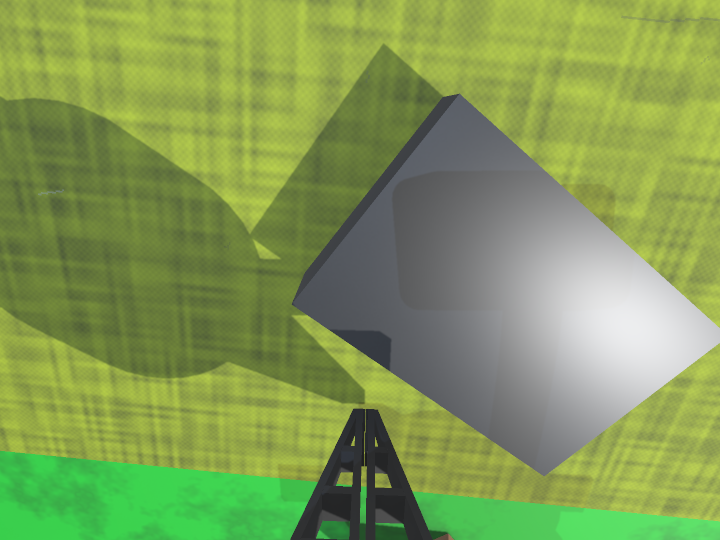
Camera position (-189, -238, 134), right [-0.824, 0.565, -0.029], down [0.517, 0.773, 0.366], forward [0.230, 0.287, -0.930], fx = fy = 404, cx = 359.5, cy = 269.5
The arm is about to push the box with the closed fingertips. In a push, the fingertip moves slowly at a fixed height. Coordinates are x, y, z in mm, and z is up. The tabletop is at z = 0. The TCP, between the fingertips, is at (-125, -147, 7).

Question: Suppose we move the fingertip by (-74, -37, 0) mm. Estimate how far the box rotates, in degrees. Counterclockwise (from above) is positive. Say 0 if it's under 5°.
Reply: -20
